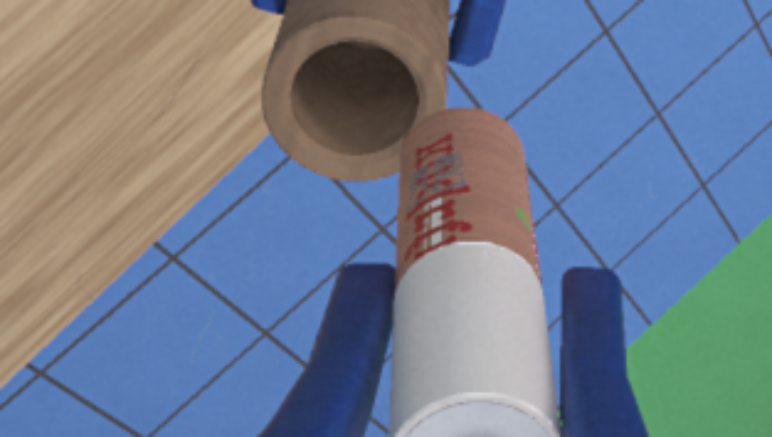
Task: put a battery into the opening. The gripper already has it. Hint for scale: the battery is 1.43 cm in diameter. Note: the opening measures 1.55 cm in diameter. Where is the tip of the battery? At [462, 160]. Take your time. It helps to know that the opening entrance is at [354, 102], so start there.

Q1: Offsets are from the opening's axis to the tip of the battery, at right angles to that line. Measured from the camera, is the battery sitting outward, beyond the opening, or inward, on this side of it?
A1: Outward
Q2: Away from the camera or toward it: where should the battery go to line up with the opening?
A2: Toward it
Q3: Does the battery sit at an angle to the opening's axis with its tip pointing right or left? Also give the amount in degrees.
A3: Left, 2°
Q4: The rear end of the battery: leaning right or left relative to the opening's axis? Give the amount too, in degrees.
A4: Right, 2°
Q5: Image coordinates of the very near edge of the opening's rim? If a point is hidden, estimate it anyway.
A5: [358, 44]
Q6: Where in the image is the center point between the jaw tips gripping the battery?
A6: [480, 286]
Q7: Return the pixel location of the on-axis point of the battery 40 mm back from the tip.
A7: [472, 386]
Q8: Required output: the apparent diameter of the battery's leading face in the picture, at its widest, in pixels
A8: 125 px
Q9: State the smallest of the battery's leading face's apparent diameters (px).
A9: 109 px
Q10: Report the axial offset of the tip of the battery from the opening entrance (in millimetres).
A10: 11.0 mm
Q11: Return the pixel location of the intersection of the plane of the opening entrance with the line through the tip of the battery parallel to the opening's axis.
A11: [462, 116]
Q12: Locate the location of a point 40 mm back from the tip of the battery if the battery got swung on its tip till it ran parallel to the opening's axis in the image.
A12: [460, 386]
